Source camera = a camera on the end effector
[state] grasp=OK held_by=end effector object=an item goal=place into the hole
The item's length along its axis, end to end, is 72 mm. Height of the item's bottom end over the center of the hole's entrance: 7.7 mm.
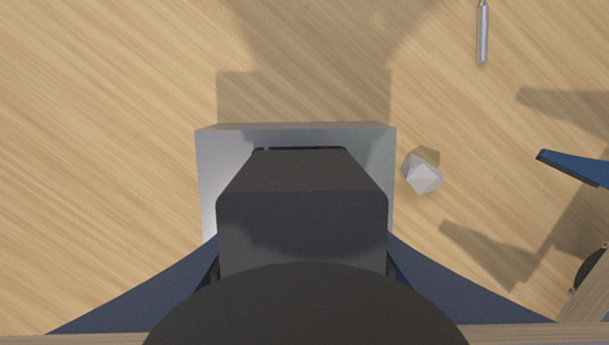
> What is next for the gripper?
It's lined up and straight, so push it straight in.
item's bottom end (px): (301, 198)
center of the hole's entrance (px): (300, 193)
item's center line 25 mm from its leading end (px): (301, 215)
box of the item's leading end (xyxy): [249, 148, 351, 244]
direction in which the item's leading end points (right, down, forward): [-0.02, -0.22, 0.98]
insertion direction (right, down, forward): [-0.02, -0.21, 0.98]
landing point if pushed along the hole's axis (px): (301, 193)
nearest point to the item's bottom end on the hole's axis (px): (300, 198)
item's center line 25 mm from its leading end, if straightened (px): (301, 215)
